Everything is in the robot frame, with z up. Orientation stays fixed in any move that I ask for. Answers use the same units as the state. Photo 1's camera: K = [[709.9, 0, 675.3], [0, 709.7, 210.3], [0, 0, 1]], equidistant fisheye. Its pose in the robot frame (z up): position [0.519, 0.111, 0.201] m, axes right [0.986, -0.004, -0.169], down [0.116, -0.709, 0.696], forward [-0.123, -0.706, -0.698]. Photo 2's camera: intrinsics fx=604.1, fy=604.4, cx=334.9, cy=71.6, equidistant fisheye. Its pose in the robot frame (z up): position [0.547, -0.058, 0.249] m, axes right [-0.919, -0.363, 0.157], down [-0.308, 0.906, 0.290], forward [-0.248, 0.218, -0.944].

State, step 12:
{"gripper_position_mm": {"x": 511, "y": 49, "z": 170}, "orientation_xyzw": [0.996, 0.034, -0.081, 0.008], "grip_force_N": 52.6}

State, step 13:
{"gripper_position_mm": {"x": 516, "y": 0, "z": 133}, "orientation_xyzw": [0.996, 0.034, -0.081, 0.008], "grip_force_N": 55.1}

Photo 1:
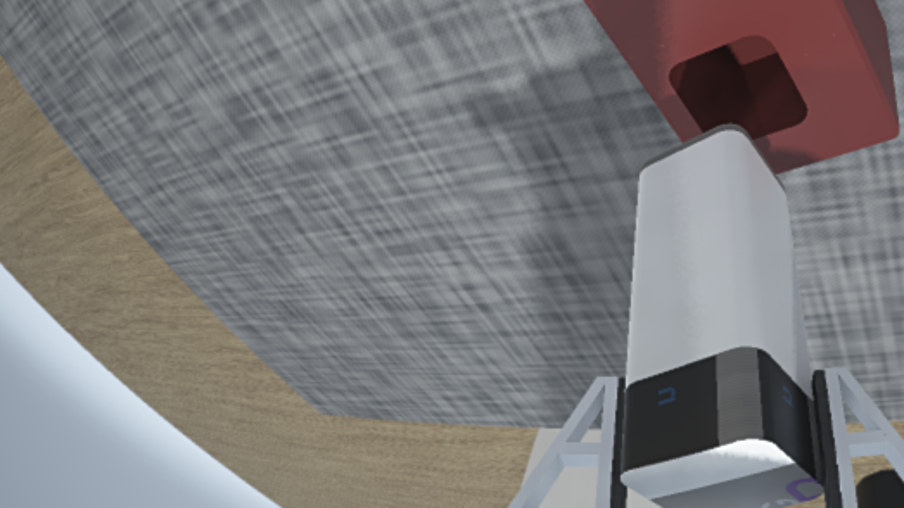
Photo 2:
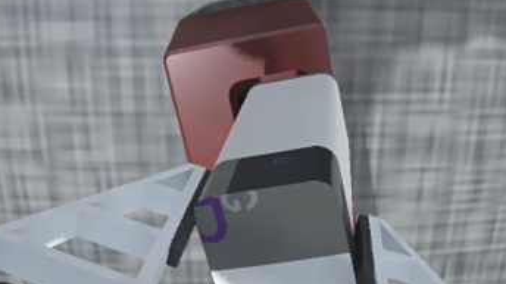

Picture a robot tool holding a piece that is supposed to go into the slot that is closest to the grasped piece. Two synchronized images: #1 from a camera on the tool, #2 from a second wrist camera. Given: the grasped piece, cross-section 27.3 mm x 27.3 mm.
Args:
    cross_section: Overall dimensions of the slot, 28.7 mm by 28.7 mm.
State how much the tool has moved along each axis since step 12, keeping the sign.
{"x": 5, "y": -49, "z": -37}
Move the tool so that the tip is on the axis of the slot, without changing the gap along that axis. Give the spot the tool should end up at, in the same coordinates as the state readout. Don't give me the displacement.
{"x": 519, "y": 9, "z": 133}
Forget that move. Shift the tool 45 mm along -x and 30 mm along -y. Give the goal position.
{"x": 471, "y": -30, "z": 133}
